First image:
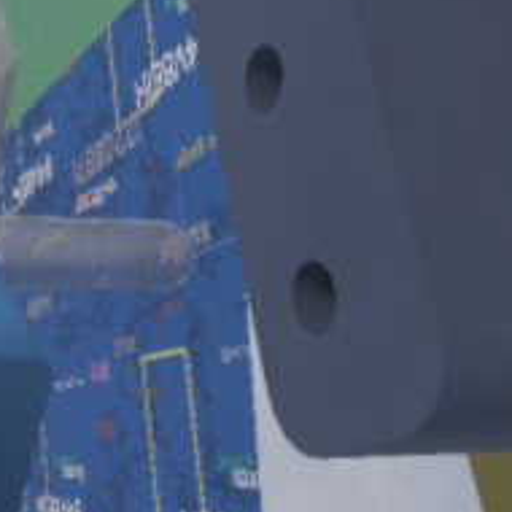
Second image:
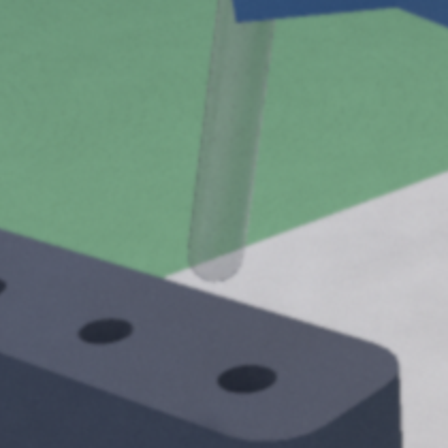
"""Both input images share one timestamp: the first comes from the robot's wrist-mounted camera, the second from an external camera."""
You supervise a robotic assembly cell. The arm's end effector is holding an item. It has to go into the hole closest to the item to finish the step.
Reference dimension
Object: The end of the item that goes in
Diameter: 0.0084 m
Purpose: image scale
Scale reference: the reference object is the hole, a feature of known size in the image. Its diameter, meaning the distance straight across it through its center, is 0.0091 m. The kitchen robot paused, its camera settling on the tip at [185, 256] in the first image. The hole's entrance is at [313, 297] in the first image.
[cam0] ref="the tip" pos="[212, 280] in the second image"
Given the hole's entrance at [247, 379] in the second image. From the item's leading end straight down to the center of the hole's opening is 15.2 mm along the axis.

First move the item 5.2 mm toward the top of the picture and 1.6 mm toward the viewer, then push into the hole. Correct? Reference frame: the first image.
Not yet. That move goes the wrong way. Swing the item's back end 14.1° away from the viewer, pivoting on its tip. Shift the item 5.2 mm toward the bottom of the picture and 1.6 mm toward the viewer. Then slide it straight in.
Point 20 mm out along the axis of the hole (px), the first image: [155, 300]
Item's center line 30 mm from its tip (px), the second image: [237, 82]
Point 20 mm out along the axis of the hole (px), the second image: [237, 259]
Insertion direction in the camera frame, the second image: [0.14, 0.86, 0.49]
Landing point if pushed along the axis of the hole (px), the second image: [219, 369]
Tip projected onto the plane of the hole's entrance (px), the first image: [303, 254]
